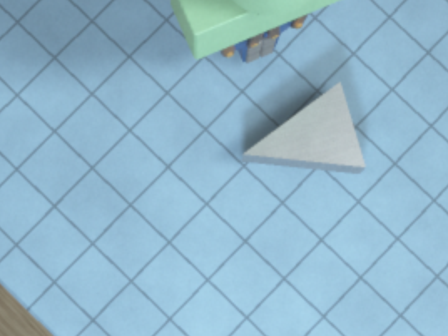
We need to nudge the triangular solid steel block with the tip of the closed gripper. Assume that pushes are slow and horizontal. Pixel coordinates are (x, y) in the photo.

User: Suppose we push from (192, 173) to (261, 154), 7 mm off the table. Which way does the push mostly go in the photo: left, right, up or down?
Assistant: right

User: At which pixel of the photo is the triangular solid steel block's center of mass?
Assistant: (314, 138)

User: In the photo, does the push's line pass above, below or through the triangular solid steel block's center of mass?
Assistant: Through it

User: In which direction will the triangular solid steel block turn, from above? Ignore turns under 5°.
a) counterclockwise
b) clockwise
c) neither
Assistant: c
